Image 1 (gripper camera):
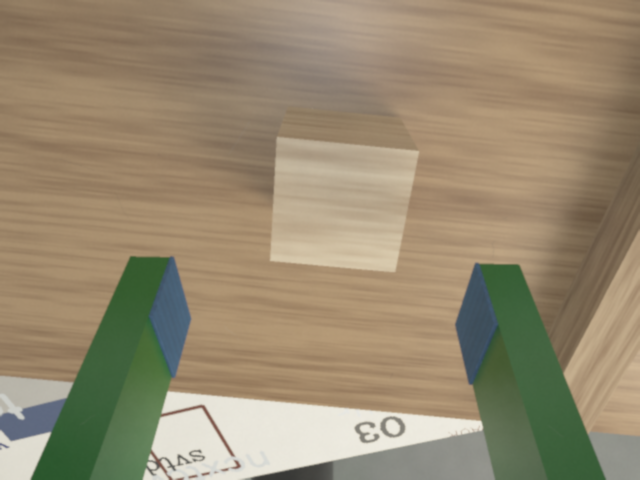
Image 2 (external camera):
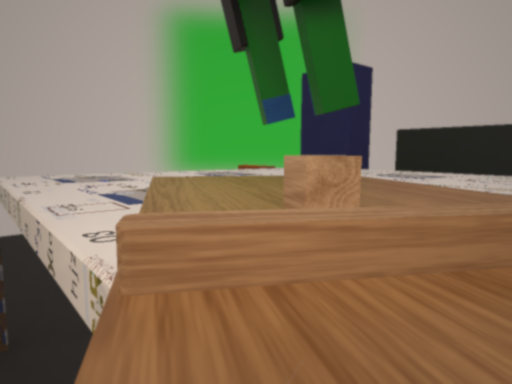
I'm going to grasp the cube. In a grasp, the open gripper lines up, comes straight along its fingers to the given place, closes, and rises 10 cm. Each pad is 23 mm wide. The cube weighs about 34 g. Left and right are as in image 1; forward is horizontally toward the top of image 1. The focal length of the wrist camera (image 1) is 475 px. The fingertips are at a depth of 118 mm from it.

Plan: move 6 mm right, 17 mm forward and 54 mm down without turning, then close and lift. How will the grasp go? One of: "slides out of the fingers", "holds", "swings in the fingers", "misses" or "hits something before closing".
holds

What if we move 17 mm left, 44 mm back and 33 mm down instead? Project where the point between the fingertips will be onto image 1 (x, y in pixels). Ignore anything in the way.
[275, 343]
